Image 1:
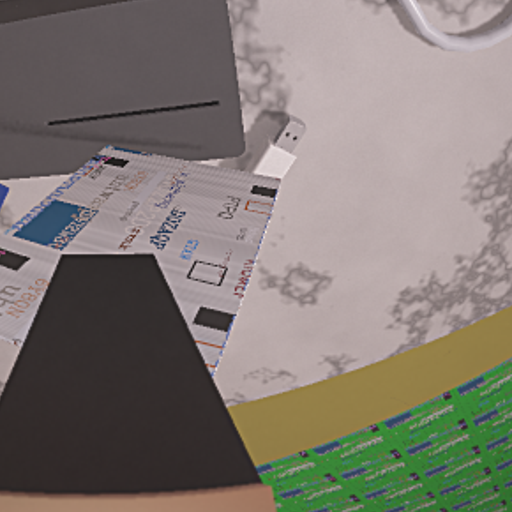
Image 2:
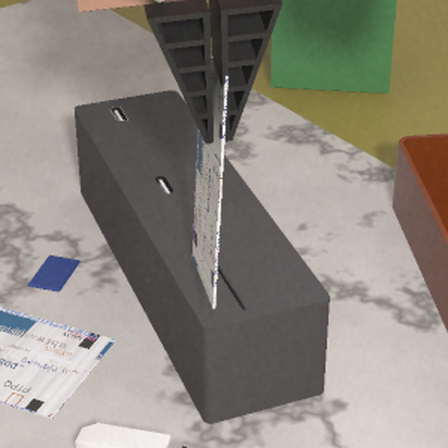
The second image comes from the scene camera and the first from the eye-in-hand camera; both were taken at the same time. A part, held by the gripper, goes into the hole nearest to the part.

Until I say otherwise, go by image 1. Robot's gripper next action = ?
Swing the part's rear end 14.9 degrees right and 3.7 degrees away from the camera, pivoting on its leading end. Roll it 11.8 degrees counterclockwise, as seen from its rear end. Shift the part 20.9 mm left and 7.1 mm toward the camera. Then slide it straight in.
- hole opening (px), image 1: [129, 114]
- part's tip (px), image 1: [191, 162]
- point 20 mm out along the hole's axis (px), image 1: [119, 144]
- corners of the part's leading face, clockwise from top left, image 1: [111, 145], [277, 177], [276, 180], [111, 148]
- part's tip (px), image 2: [203, 281]
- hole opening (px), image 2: [219, 270]
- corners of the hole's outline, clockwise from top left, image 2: [196, 236], [199, 236], [244, 306], [241, 307]
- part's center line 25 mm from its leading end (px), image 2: [206, 219]
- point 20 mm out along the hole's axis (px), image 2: [219, 229]
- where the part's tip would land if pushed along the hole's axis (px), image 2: [203, 302]
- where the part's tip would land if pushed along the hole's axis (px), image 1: [192, 146]
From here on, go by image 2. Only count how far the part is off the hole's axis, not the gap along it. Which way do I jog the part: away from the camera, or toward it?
away
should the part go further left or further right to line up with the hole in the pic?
further right
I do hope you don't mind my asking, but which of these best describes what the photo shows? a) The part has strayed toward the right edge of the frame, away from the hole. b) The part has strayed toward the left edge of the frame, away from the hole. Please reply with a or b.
b
